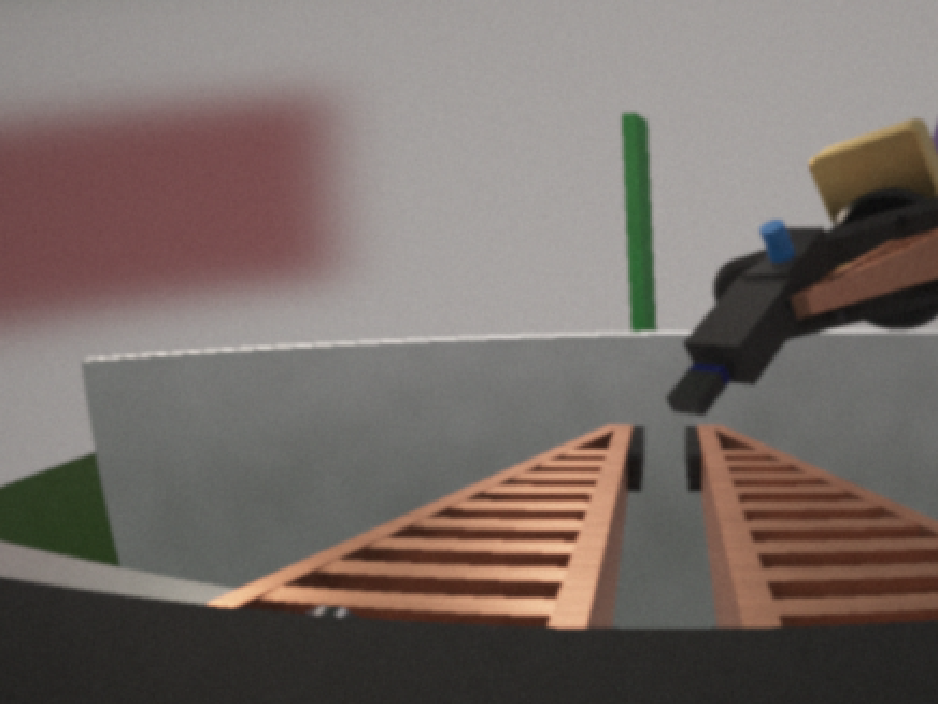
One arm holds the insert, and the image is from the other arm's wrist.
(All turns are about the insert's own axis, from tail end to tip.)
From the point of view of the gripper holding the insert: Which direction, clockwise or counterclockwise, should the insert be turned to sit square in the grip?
clockwise

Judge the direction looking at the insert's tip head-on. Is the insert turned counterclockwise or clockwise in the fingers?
clockwise
